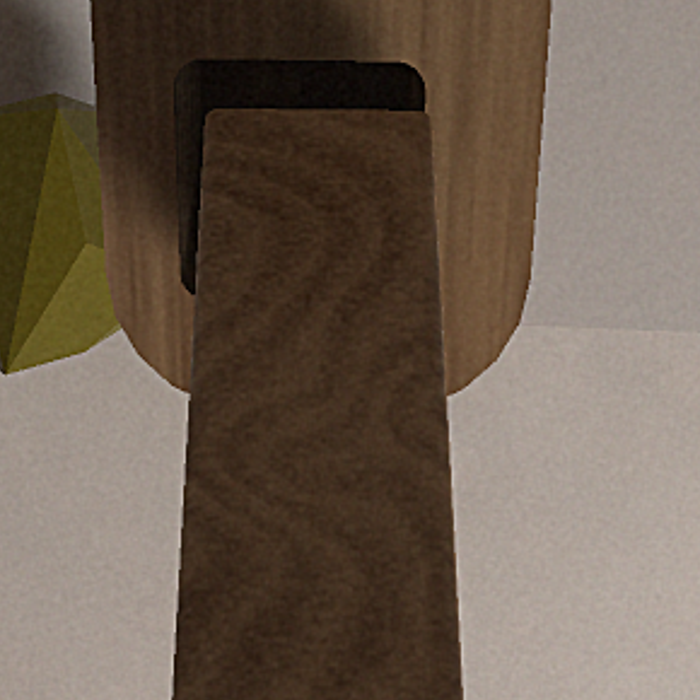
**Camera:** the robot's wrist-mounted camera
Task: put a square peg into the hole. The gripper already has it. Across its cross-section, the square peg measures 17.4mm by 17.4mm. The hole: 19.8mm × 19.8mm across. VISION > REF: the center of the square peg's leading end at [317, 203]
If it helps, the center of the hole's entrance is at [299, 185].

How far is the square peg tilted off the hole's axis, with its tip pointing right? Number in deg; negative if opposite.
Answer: -1
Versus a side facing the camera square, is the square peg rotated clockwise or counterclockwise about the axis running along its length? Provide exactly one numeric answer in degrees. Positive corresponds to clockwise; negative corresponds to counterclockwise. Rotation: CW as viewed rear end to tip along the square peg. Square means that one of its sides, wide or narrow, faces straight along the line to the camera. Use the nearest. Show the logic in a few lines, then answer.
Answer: Across its tip, its midline runs from [214, 202] to [421, 204]
Square to the camera, that would run from [214, 202] to [421, 203]
So it's rolled about 0°
Final answer: 0
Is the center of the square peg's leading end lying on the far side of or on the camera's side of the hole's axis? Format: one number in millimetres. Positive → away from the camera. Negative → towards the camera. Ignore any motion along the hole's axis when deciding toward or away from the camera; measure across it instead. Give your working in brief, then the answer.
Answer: Tip at [317, 203], hole at [299, 185]
Gap along the axis ≈ 3.6 mm
Pushed straight in, it lands at [318, 186]
Its miss has a component of 0.2 px away from the camera
Scale that way ≈ 12.21 px/mm
Offset = 0.2 / 12.21 = 0.0 mm
Final answer: 0.0
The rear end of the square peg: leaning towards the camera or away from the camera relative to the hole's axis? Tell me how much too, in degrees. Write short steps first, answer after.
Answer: If it were straight, the square peg would be seen about 21° from end-on
It's seen about 36° from end-on
Its rear end leans 36 - 21 = 15° away from the camera, so its tip points towards the camera
Final answer: 15 deg away
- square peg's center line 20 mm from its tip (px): [317, 370]
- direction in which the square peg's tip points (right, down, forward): [0.00, -0.80, 0.59]
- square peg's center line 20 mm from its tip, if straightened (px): [315, 306]
